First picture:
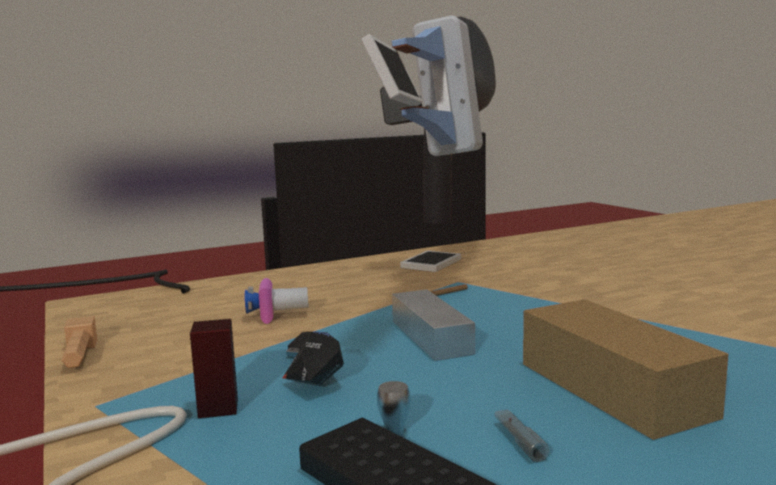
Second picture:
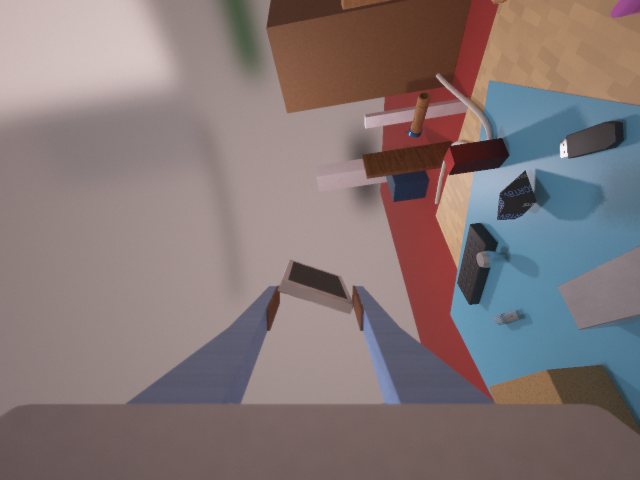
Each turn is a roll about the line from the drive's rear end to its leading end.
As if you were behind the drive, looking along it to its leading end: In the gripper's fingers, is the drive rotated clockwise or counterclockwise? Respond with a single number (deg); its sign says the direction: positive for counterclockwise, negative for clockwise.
-19.2

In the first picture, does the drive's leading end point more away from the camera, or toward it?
Toward
